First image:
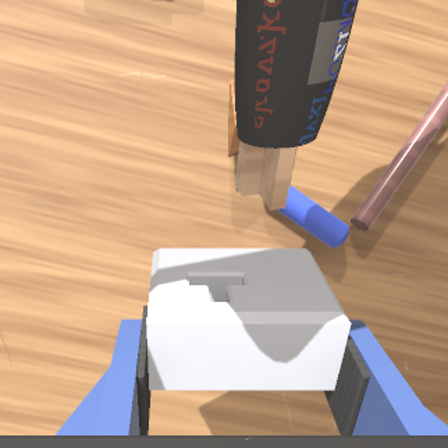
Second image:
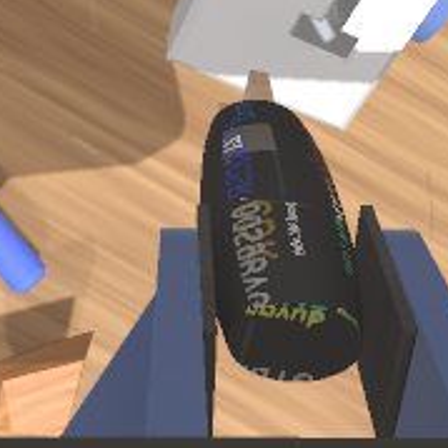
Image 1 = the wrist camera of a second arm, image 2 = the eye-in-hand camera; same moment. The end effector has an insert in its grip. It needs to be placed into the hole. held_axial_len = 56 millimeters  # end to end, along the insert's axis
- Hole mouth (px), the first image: (217, 286)
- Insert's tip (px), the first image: (268, 196)
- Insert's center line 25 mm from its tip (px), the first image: (291, 40)
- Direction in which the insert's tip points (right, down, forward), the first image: [0.00, 0.70, 0.71]
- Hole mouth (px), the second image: (334, 23)
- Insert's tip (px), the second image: (251, 99)
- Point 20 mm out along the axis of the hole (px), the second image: (343, 96)
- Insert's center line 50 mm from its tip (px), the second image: (288, 306)
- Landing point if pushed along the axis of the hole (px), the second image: (252, 52)
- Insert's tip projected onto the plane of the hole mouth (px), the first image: (260, 261)
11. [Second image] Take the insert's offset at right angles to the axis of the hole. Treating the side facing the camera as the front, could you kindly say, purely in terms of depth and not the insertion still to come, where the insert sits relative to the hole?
Behind it
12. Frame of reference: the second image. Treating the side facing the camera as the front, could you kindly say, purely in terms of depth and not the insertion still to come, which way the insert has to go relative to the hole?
Toward the front
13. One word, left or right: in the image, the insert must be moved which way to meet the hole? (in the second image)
right
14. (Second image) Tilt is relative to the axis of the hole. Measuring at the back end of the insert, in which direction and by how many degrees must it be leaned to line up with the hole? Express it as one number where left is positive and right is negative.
+6°
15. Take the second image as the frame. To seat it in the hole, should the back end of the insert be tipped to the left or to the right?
left
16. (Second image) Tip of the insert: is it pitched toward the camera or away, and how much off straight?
Away, 9°
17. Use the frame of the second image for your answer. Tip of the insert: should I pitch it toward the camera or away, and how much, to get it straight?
Toward, 9°
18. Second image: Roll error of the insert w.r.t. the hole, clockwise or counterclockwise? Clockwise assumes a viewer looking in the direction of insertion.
Counterclockwise
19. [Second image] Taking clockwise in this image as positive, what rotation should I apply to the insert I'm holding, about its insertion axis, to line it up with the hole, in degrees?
+13°
